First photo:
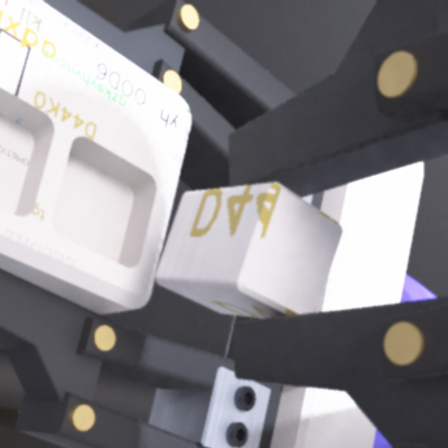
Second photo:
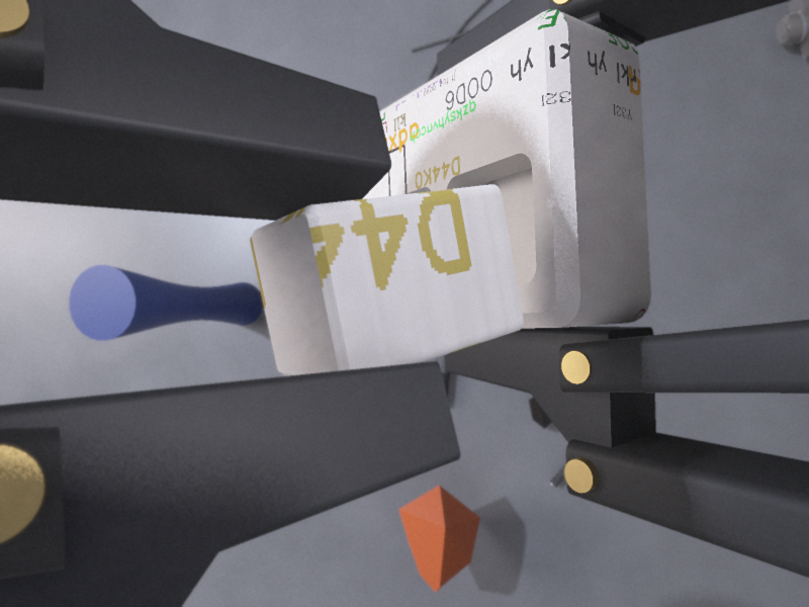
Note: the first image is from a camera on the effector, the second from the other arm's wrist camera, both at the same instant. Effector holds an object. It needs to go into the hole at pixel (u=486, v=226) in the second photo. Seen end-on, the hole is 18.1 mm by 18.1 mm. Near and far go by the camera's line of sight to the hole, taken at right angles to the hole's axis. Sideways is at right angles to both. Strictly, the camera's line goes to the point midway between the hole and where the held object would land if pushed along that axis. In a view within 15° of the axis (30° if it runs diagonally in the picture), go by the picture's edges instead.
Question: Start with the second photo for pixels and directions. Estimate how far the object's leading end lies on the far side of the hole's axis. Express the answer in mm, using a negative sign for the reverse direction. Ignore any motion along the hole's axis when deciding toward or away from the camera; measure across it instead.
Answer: -12.7

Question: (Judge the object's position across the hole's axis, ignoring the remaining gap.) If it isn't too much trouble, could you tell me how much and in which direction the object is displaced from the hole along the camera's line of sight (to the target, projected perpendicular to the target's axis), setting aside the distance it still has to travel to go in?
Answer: 12.7 mm toward the camera

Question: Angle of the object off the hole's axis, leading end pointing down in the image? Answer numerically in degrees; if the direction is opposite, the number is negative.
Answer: -11

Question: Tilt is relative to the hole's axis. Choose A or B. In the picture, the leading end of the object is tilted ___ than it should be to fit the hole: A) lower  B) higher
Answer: B

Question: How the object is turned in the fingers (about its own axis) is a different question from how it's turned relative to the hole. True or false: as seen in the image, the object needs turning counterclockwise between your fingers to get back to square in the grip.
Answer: True

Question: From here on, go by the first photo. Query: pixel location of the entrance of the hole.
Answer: [107, 203]

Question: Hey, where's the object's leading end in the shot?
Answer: [203, 254]

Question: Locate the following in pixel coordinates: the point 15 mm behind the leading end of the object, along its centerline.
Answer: [263, 255]

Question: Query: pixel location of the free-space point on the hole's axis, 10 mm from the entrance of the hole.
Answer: [140, 190]

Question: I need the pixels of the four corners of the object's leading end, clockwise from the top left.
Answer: [184, 195], [247, 231], [221, 309], [155, 279]

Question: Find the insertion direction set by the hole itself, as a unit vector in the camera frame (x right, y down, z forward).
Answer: [-0.62, 0.01, 0.79]

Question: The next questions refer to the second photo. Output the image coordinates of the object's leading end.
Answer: [467, 263]

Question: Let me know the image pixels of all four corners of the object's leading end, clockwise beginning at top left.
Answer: [420, 213], [500, 189], [524, 323], [441, 324]

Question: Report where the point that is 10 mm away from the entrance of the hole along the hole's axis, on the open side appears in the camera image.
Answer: [433, 222]

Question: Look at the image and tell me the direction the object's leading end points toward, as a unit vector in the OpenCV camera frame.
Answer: [0.80, -0.20, 0.56]

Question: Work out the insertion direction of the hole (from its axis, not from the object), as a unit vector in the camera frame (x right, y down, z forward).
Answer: [0.82, -0.02, 0.57]

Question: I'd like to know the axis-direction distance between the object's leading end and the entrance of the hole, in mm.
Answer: 14.5

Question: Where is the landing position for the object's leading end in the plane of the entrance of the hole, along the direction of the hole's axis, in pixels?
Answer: [552, 266]

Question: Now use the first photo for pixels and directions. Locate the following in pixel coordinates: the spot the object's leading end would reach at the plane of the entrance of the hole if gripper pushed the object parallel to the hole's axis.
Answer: [151, 267]
